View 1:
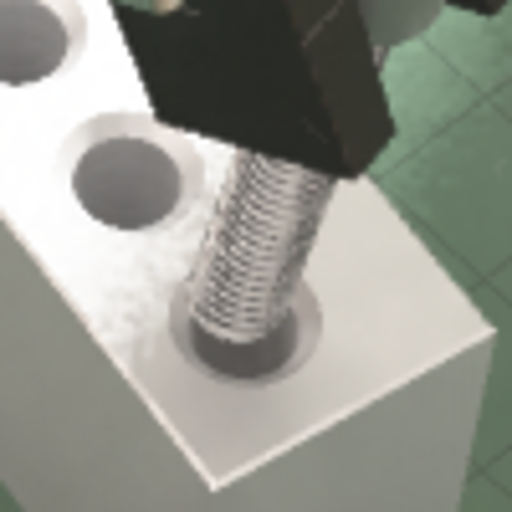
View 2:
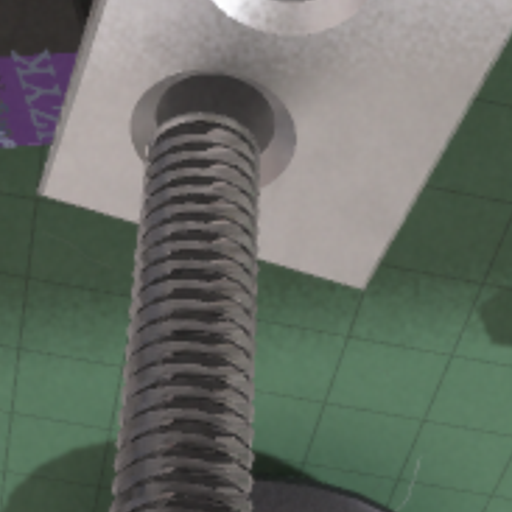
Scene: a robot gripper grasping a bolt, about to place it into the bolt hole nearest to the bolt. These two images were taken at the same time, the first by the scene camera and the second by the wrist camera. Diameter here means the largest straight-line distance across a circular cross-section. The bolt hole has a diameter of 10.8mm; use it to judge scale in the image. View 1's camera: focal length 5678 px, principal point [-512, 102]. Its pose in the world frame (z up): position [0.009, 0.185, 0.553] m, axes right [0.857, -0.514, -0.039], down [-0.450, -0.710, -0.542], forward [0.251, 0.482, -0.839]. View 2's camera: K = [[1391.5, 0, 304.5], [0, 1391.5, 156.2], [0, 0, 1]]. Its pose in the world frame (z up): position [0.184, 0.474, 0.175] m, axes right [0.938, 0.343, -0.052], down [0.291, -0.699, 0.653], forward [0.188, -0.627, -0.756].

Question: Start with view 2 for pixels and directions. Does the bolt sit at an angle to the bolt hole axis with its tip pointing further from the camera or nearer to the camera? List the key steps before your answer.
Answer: If it were straight, the bolt would be seen about 41° from end-on
It's seen about 47° from end-on
Its tail end leans 47 - 41 = 6° further from the camera, so its tip points nearer to the camera
Answer: nearer
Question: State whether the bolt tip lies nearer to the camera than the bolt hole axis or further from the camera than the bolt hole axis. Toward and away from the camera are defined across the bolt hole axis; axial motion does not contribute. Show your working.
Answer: View 2: tip at [203, 149], bolt hole at [213, 135]
View 1: tip at [235, 300], bolt hole at [245, 319]
Let g be the gap along the axis, d the offset away from view 2's camera, and s the offset to the right in view 2
s ≈ -0.7 mm
In view 2 it looks 1.3 mm out along the axis: 0.65 g + 0.76 d = 1.3
In view 1 it looks 1.7 mm out along the axis: 0.52 g - 0.52 d + 0.68 s = 1.7
Solving: g = 3.2 mm, d = -1.0 mm
Answer: nearer
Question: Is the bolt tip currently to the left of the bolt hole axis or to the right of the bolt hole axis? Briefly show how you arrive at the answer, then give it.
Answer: Tip at [203, 149], bolt hole at [213, 135]
Gap along the axis ≈ 3.2 mm
Pushed straight in, it lands at [207, 125]
Its miss has a component of 7.4 px to the left
Scale that way ≈ 11.32 px/mm
Offset = 7.4 / 11.32 = 0.7 mm
Answer: left
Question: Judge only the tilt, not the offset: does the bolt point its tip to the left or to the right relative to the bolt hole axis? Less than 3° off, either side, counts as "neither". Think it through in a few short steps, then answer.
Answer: Tip at [203, 149]
30 mm back along its center line: [184, 452]
If it were straight, that would be at [157, 426]
The difference has a component of 30.9 px to the right
At about 14.11 px/mm, that's 30.9 / 14.11 = 2.2 mm
Its tail end leans asin(2.2 / 30) = 4° that way, so its tip points to the left
Answer: left
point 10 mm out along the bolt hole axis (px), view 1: [252, 265]
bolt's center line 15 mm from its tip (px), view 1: [265, 221]
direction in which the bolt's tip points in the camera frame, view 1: [-0.08, 0.52, 0.85]
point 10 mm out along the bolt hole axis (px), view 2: [201, 212]
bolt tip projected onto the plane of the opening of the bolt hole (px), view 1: [232, 317]
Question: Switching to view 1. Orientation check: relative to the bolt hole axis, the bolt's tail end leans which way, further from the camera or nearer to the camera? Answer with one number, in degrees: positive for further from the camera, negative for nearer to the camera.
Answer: 0
